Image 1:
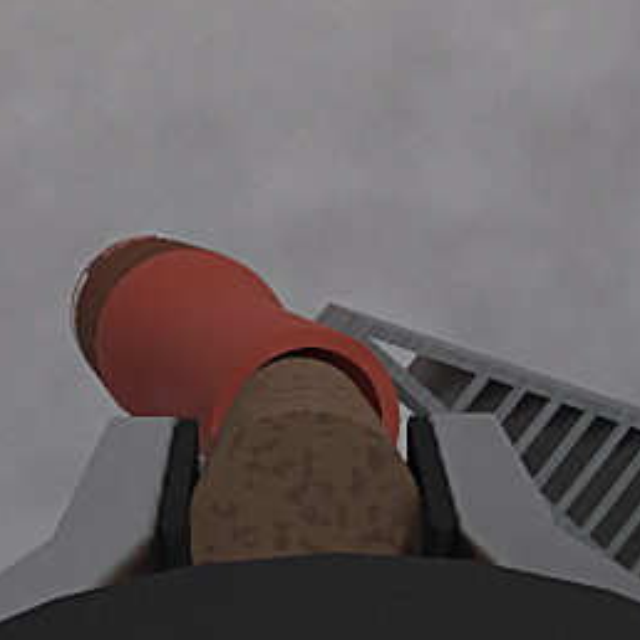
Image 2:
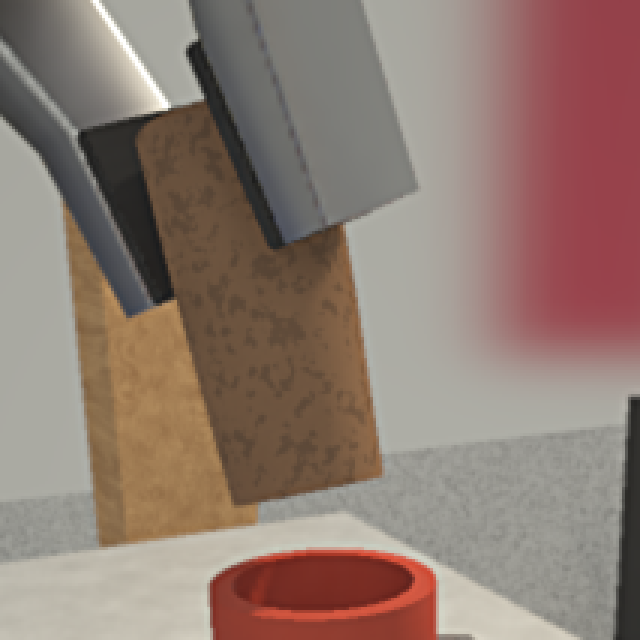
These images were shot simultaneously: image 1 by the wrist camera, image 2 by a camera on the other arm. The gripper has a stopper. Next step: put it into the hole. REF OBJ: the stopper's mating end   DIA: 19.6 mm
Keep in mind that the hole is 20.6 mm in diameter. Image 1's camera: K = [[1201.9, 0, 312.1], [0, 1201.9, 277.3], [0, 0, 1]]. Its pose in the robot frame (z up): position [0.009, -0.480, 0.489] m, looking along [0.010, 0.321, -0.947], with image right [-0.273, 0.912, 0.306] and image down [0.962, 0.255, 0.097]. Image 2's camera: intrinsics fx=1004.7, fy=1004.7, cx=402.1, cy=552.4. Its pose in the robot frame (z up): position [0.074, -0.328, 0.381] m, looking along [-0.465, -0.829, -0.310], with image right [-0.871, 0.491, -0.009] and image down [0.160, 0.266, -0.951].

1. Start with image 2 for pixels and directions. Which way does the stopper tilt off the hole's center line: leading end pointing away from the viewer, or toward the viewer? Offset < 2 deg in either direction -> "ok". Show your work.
If it were straight, the stopper would be seen about 77° from end-on
It's seen about 89° from end-on
Its tail end leans 89 - 77 = 12° away from the viewer, so its leading end points toward the viewer
So: Toward
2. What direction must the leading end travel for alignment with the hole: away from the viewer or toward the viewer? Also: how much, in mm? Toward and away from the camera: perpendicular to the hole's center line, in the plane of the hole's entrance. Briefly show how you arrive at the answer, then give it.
Image 2: leading end at (309, 490), hole at (323, 580)
Image 1: leading end at (299, 428), hole at (307, 425)
Let g be the gap along the axis, d the offset away from image 2's camera, and s the offset to the right in image 2
s ≈ -1.2 mm
In image 2 it looks 10.2 mm out along the axis: 0.95 g + 0.31 d = 10.2
In image 1 it looks -0.7 mm out along the axis: 0.35 g - 0.94 d + 0.06 s = -0.7
Solving: g = 9.4 mm, d = 4.2 mm
So: 4.2 mm toward
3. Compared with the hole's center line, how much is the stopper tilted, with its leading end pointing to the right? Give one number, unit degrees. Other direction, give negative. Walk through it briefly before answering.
Leading end at (309, 490)
30 mm back along its center line: (252, 225)
If it were straight, that would be at (297, 213)
The difference has a component of 47.8 px to the left
At about 9.3 px/mm, that's 47.8 / 9.3 = 5.1 mm
Its tail end leans asin(5.1 / 30) = 10° that way, so its leading end points to the right
So: 10
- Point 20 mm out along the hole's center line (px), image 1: (357, 461)
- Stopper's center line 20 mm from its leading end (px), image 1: (302, 469)
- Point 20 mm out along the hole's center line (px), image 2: (316, 403)
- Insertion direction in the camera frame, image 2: [0.01, 0.96, 0.29]
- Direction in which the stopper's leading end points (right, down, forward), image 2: [0.20, 0.97, 0.10]
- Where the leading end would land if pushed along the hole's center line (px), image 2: (312, 569)
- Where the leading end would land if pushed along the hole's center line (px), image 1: (278, 413)
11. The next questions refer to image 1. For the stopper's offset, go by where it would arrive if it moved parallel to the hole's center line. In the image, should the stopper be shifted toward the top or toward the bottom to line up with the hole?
Toward the bottom
